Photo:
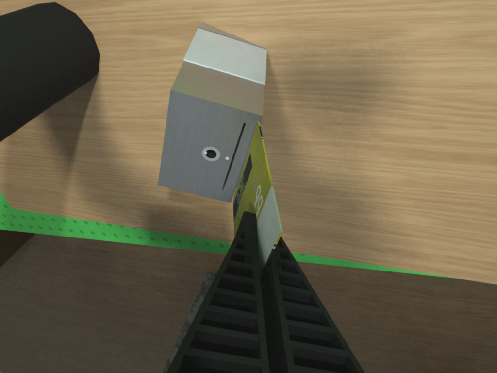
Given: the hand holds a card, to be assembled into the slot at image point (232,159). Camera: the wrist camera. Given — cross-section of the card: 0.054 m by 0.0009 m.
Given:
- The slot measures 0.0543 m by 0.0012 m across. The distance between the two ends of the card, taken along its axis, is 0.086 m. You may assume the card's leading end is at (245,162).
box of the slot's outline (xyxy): [222, 124, 245, 189]
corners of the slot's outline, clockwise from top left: (243,124), (245,125), (223,189), (222,188)
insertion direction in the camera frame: [0.06, -0.69, 0.72]
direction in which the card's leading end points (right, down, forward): [-0.06, -0.58, 0.81]
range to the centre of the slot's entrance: 20.3 cm
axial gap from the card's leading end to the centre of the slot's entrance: 7.4 mm
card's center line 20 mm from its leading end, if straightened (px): (242,186)
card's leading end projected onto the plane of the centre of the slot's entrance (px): (245,154)
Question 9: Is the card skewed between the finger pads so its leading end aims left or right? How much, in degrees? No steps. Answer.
4° left
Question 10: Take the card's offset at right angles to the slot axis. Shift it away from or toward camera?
Away
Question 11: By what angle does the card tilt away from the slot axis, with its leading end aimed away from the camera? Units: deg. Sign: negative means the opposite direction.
9
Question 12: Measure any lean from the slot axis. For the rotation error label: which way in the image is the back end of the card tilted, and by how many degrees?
Right, 6°
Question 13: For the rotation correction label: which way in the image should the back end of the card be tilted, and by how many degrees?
Left, 6°
